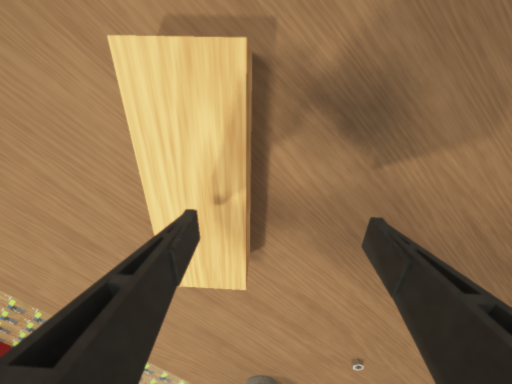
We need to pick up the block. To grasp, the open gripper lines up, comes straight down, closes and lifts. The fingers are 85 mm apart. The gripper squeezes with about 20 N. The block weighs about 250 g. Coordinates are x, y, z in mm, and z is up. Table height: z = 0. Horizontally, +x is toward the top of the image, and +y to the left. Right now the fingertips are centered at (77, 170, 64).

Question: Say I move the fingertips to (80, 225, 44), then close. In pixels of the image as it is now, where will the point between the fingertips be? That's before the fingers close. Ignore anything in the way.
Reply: (188, 201)

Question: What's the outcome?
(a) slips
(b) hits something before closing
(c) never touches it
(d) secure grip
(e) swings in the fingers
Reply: c

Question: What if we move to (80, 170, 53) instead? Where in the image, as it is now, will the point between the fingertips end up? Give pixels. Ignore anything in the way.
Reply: (280, 212)

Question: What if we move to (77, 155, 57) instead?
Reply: (308, 221)

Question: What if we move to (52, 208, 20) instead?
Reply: (226, 218)

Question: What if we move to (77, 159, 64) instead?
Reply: (302, 229)

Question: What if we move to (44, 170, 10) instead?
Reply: (275, 222)

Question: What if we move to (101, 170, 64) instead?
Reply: (283, 187)

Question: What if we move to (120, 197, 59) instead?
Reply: (226, 143)
